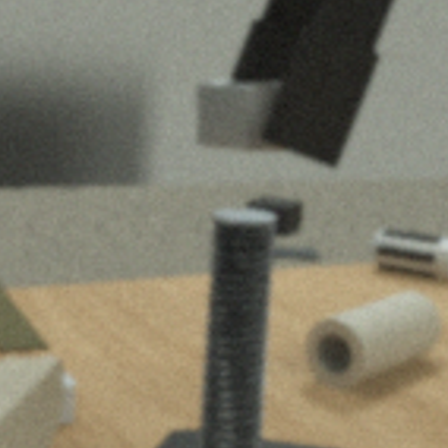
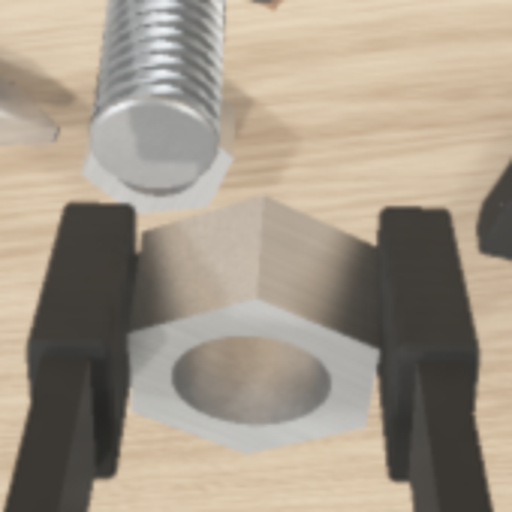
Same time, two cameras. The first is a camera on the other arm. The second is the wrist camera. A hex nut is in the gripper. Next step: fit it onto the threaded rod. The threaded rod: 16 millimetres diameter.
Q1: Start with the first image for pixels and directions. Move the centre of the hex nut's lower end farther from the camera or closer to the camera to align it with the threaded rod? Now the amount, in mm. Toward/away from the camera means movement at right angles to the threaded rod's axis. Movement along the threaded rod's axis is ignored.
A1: 12.6 mm farther
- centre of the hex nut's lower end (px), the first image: [261, 144]
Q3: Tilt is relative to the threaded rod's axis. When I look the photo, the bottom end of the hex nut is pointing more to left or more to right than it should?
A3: right
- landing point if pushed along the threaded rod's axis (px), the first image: [255, 226]
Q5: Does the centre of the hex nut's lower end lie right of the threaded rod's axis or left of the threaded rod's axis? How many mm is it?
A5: 2.8 mm right
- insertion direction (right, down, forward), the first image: [-0.07, 0.99, 0.14]
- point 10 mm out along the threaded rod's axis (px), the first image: [247, 173]
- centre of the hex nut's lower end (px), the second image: [258, 278]
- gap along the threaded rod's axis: 18.6 mm
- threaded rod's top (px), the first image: [244, 215]
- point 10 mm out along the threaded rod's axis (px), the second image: [148, 210]
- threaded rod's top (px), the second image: [154, 147]
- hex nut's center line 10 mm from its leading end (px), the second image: [253, 353]
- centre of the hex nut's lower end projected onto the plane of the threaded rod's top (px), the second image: [260, 157]
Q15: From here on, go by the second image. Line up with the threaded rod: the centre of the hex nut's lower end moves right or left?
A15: left
